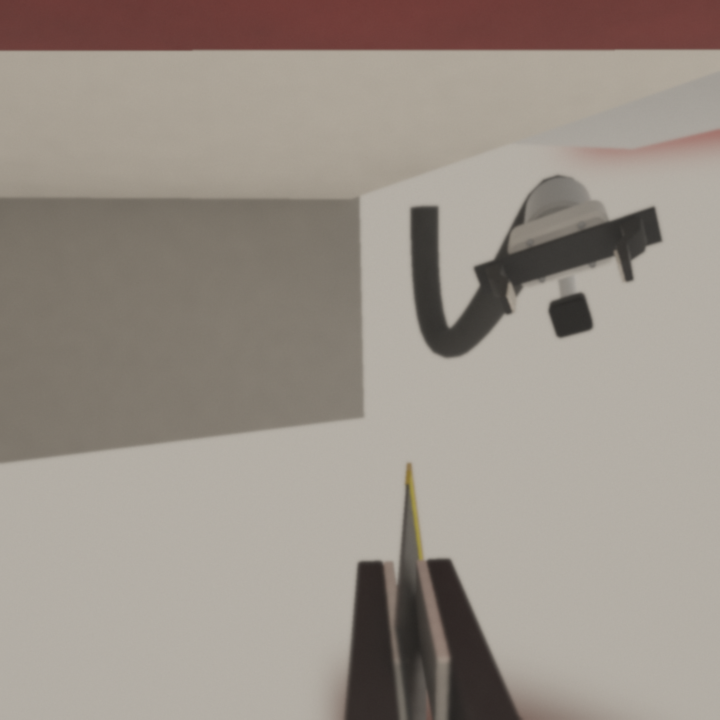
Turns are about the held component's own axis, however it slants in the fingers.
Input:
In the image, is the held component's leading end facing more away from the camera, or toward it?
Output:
away
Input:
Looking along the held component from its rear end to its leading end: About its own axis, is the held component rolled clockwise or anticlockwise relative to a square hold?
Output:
anticlockwise
